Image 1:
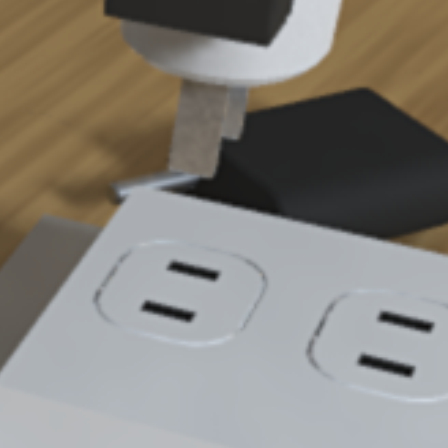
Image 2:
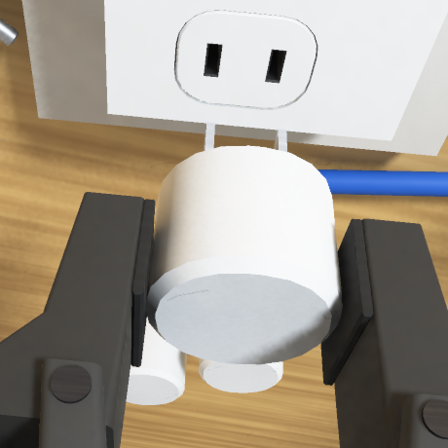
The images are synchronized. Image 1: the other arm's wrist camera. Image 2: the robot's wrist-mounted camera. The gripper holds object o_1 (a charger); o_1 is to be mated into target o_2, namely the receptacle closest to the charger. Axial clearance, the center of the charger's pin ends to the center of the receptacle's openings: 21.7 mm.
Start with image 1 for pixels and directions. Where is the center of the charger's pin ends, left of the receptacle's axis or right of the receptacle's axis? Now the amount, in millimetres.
Left, 0.1 mm

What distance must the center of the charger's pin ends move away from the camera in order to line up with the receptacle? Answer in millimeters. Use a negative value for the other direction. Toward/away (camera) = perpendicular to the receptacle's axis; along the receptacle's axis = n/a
0.2
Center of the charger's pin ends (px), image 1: [204, 153]
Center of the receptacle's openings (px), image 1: [180, 290]
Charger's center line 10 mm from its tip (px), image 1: [216, 83]
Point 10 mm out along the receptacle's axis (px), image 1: [191, 229]
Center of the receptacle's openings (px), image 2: [244, 63]
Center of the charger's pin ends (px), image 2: [244, 137]
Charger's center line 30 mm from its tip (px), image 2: [242, 270]
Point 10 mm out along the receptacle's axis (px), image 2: [243, 95]
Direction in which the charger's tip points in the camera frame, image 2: [0.07, -0.80, 0.60]
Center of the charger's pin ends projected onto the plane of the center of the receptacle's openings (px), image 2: [245, 63]
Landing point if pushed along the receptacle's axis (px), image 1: [180, 291]
